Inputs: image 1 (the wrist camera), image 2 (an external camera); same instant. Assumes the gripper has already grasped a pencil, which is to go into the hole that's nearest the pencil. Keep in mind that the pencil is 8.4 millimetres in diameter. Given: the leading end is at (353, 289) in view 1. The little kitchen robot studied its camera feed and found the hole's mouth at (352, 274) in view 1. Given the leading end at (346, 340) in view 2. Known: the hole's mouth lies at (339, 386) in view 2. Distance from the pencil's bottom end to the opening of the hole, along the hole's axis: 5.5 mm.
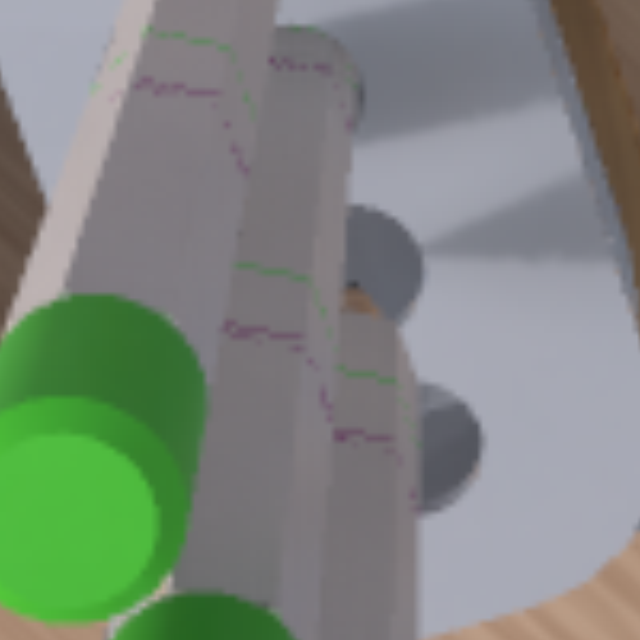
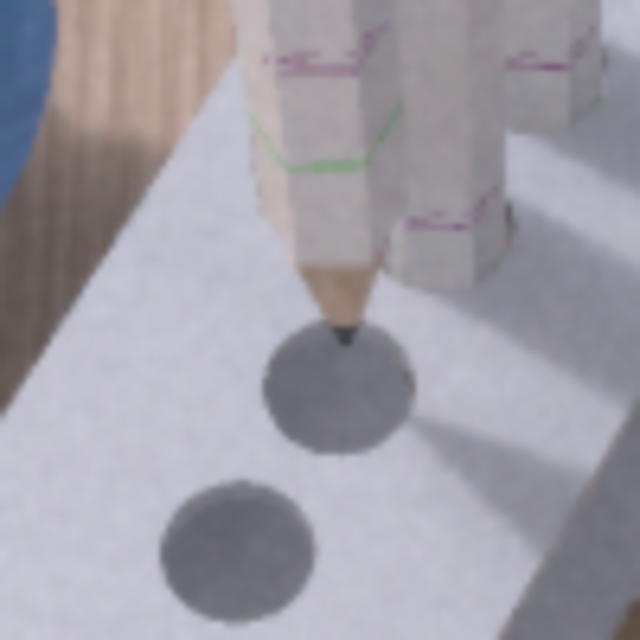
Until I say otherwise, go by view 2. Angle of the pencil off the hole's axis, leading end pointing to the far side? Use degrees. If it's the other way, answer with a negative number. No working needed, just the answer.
+0.2
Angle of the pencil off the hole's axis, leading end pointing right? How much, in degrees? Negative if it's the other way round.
0.0
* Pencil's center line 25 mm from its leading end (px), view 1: (346, 419)
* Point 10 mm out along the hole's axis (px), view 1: (349, 321)
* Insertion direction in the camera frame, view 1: [0.04, -0.29, 0.96]
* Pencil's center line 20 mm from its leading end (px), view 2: (330, 175)
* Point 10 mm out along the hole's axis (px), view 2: (332, 310)
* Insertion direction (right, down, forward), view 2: [0.03, 0.36, 0.93]
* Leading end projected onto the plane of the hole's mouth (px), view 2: (350, 381)
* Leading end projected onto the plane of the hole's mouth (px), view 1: (354, 264)
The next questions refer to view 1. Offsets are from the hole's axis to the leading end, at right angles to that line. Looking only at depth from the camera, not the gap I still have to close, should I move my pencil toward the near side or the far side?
Toward the far side.
